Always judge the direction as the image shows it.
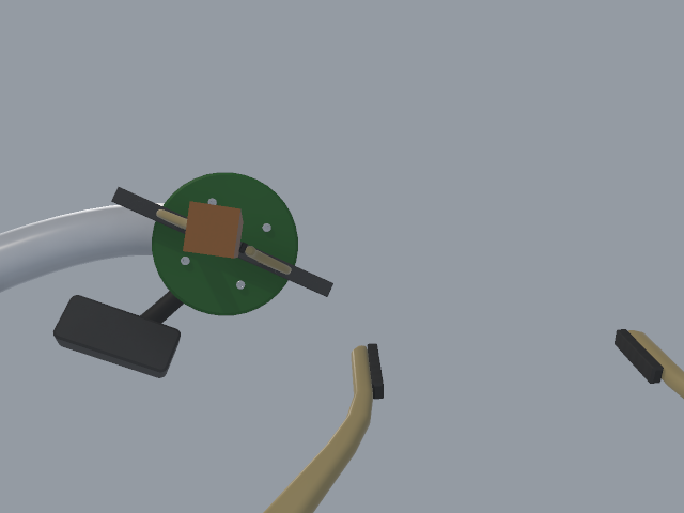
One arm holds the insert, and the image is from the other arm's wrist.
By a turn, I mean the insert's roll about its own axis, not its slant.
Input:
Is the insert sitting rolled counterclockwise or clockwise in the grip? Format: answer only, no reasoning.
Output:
Counterclockwise
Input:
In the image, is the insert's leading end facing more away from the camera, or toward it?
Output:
Toward
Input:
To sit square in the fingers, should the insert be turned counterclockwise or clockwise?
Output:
Clockwise
